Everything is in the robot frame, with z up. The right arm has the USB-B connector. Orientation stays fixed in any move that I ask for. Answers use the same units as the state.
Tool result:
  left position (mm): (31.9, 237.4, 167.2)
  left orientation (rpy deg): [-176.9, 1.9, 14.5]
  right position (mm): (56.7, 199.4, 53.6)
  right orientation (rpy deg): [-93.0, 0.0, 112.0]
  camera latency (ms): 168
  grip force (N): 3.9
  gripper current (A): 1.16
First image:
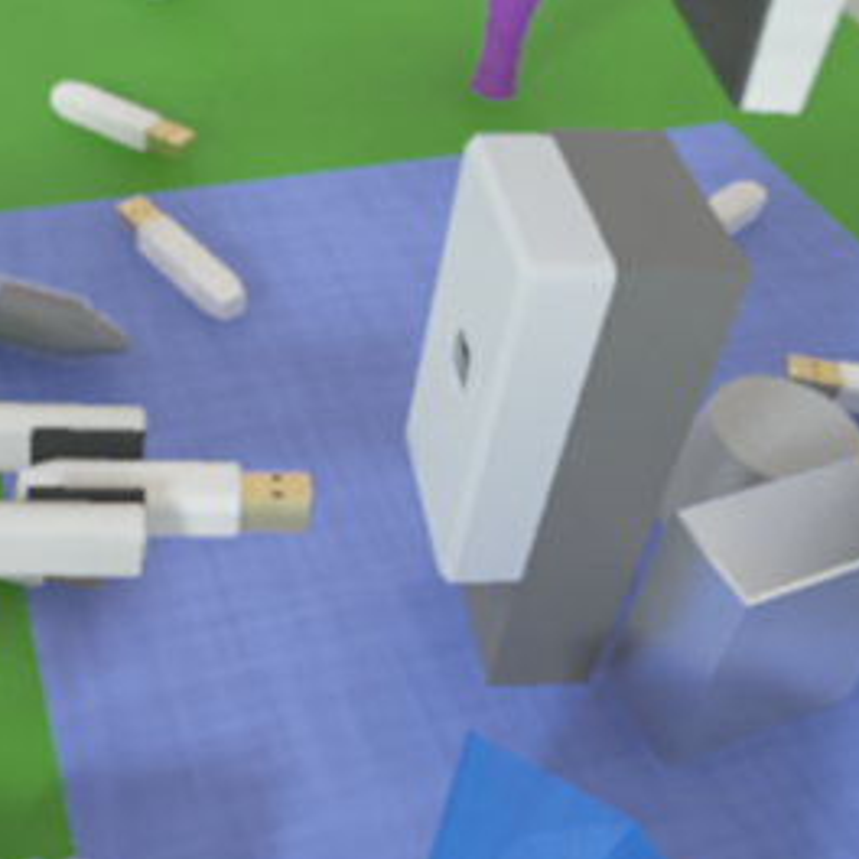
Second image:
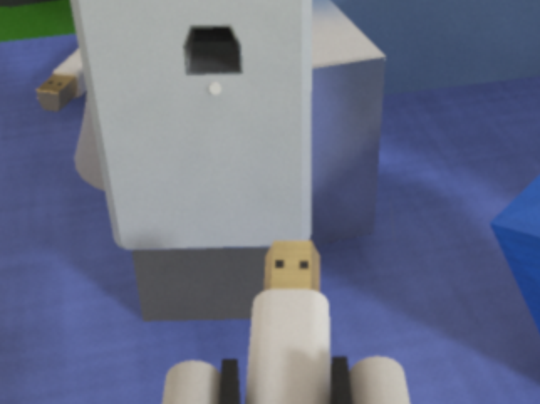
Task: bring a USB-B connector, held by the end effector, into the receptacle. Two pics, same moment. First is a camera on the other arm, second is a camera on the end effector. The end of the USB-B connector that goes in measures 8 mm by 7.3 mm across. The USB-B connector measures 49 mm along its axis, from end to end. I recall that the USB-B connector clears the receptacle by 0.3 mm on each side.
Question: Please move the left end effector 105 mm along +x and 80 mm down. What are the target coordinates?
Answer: (136.9, 237.4, 87.2)
